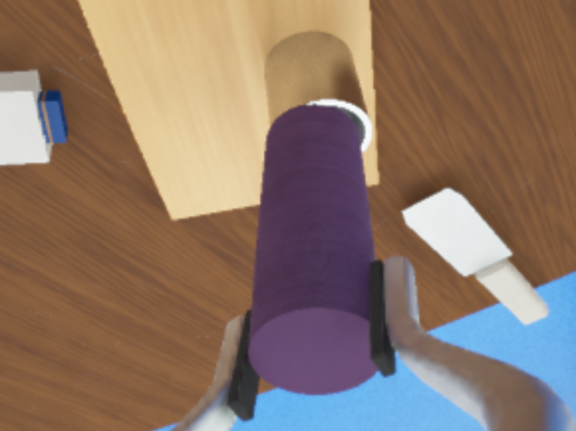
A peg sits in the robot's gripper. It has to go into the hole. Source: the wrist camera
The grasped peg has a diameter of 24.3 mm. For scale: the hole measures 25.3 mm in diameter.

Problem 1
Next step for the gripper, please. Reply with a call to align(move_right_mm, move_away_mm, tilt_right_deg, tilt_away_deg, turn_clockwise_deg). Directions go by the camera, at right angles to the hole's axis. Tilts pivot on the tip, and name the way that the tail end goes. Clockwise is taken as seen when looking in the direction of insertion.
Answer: align(2.7, 12.7, 5, 14, 0)
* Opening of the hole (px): (322, 137)
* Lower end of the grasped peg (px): (313, 145)
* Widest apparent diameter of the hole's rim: 89 px
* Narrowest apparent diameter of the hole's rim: 62 px
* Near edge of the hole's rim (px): (316, 105)
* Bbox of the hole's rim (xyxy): [277, 105, 365, 167]
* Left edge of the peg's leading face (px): (266, 152)
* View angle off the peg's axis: 32°
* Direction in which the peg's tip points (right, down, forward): [-0.07, -0.66, 0.75]
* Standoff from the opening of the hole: 14.4 mm
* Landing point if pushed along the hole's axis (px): (306, 107)
